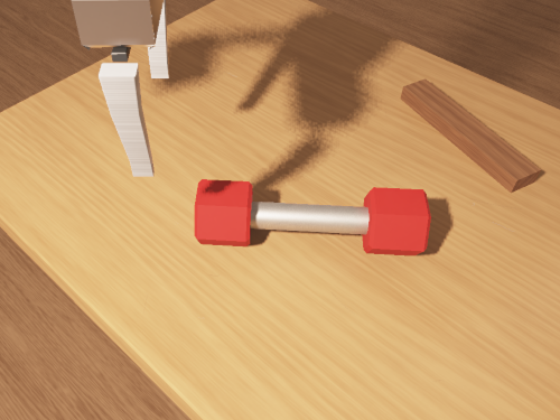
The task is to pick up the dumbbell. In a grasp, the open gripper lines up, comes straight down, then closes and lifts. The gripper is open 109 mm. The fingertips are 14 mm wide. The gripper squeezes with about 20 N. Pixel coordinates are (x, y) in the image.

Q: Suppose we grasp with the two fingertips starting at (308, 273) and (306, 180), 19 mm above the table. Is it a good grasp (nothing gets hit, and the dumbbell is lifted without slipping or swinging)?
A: Yes.
